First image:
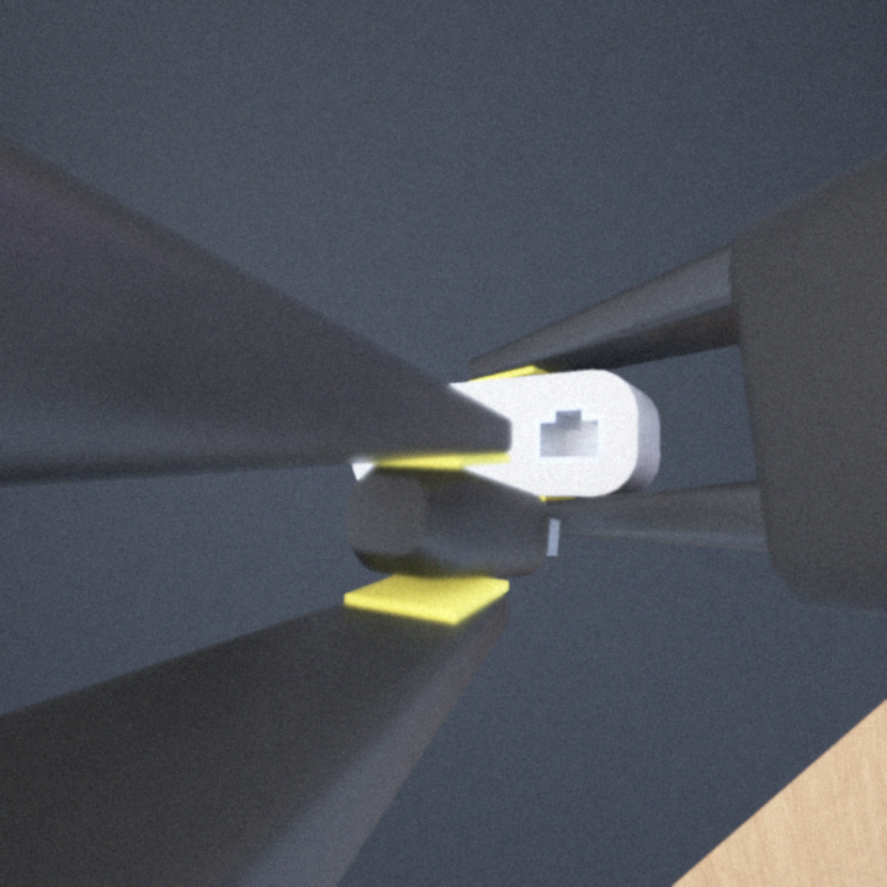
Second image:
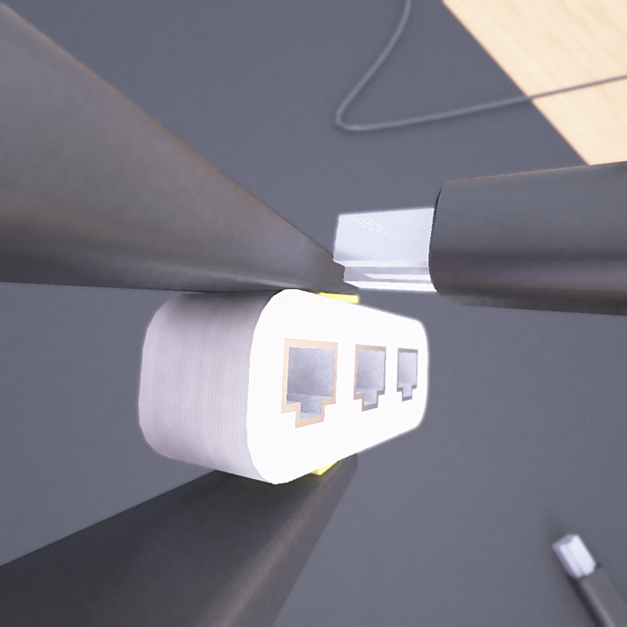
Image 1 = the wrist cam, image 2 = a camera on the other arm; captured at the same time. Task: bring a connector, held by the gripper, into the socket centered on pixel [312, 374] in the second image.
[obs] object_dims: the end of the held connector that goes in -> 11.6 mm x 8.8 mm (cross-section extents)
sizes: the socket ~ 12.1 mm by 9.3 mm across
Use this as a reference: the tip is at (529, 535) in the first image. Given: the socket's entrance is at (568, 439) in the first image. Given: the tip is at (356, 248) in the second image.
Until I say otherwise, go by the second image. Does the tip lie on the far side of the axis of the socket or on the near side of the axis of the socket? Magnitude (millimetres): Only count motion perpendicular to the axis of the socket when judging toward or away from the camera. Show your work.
The second image: tip at (356, 248), socket at (312, 374)
The first image: tip at (529, 535), socket at (568, 439)
Let g be the gap along the axis, d the offset away from the second image's camera, and s the offset downward in the second image
s ≈ -17.9 mm
In the second image it looks 5.1 mm out along the axis: 0.86 g + 0.51 d + 0.09 s = 5.1
In the first image it looks 2.2 mm out along the axis: 0.36 g + 0.86 d + 0.36 s = 2.2
Solving: g = 2.5 mm, d = 9.0 mm
Final answer: Far side, 9.0 mm

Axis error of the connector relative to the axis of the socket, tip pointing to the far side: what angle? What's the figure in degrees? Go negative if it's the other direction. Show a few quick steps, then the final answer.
If it were straight, the connector would be seen about 65° from end-on
It's seen about 58° from end-on
Its rear end leans 65 - 58 = 7° to the near side, so its tip points to the far side
Final answer: 7

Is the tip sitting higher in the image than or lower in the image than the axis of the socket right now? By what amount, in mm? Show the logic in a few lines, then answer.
Tip at (356, 248), socket at (312, 374)
Gap along the axis ≈ 2.6 mm
Pushed straight in, it lands at (341, 250)
Its miss has a component of 122.9 px toward the top of the picture
Scale that way ≈ 6.85 px/mm
Offset = 122.9 / 6.85 = 17.9 mm
Final answer: Higher, 17.9 mm

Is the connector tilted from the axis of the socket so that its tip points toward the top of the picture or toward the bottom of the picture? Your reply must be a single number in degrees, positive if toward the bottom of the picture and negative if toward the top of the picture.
-5
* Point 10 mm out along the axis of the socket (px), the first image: (548, 433)
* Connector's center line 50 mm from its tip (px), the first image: (401, 516)
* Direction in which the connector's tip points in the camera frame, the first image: [0.43, 0.19, 0.89]
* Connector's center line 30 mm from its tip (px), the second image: (589, 244)
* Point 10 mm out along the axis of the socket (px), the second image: (381, 379)
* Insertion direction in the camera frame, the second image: [-0.86, 0.01, 0.51]
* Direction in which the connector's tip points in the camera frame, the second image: [-0.80, -0.07, 0.60]
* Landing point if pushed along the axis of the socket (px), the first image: (534, 534)

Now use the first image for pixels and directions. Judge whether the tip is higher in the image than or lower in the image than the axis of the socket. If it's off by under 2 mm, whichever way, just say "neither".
Lower

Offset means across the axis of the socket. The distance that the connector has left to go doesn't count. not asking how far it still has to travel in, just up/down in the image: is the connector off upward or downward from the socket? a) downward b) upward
a

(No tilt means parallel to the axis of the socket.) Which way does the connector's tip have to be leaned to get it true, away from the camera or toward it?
Toward

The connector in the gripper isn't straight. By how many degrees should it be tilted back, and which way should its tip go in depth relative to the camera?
6°, tip toward the camera
